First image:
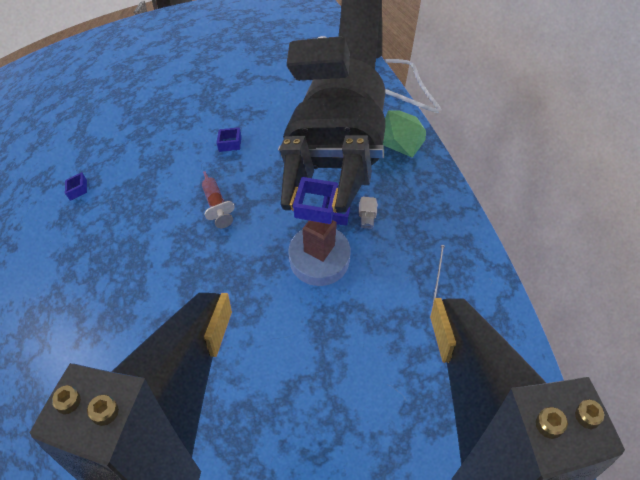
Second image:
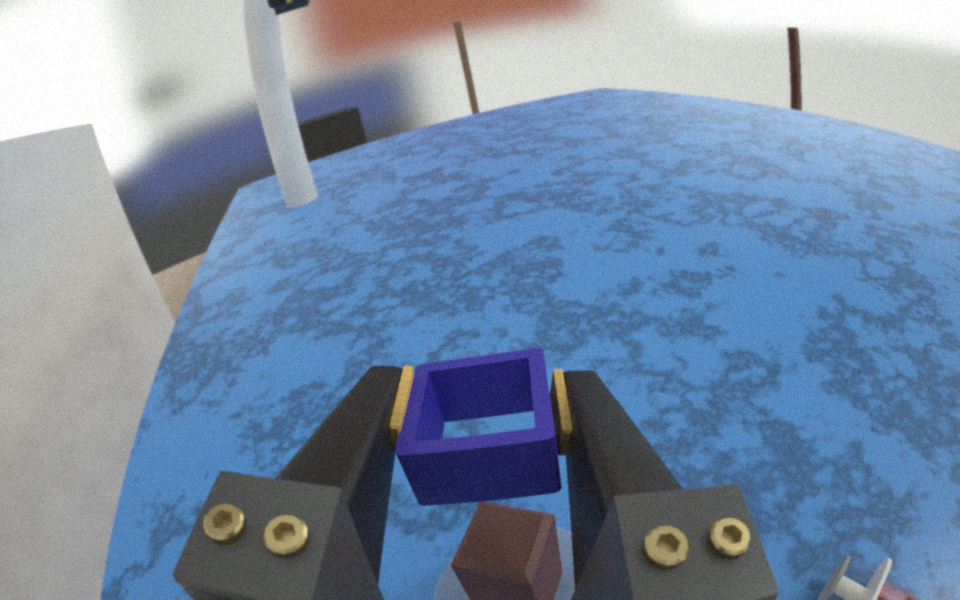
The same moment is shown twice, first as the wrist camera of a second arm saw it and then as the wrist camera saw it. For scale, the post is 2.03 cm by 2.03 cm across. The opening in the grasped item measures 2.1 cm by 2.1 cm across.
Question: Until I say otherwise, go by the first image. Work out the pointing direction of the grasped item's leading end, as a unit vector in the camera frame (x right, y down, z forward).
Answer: [-0.02, 0.49, 0.87]
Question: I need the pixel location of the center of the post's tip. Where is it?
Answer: (319, 223)
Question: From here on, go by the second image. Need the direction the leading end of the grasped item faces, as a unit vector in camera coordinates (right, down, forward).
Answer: [0.19, 0.88, 0.44]
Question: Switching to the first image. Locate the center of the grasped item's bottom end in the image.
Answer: (316, 206)
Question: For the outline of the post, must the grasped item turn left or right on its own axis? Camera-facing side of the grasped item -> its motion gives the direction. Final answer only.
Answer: left
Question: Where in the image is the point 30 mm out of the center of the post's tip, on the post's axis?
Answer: (320, 199)
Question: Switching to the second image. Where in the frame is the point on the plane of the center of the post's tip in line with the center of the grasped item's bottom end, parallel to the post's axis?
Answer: (509, 520)
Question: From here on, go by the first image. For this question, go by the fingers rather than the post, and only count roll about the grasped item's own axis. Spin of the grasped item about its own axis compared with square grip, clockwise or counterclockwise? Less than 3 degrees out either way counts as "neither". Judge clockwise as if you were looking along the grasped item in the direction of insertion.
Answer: neither
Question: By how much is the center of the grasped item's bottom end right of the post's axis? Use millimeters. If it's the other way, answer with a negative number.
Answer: -3
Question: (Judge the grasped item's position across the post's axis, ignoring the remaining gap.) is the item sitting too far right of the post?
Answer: no
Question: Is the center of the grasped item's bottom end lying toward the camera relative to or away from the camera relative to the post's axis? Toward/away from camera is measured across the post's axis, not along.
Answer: toward
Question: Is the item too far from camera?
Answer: No
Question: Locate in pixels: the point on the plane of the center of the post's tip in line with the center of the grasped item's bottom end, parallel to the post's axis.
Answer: (316, 227)
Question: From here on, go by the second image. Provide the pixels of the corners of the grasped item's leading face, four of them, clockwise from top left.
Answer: (432, 414), (550, 399), (562, 493), (417, 507)
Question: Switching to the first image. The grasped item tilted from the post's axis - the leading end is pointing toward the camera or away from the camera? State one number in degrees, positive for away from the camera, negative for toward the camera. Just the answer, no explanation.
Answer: +3.4
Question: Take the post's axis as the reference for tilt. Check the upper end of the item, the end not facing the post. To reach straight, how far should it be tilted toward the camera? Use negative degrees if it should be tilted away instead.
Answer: -3.4°
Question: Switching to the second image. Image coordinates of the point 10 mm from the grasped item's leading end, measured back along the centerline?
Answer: (480, 414)
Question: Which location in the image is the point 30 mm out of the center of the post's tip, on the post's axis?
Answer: (478, 461)
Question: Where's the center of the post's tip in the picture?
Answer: (502, 536)
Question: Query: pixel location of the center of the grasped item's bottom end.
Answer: (489, 450)
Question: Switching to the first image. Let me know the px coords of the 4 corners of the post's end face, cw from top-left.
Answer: (316, 212), (333, 221), (323, 235), (305, 226)
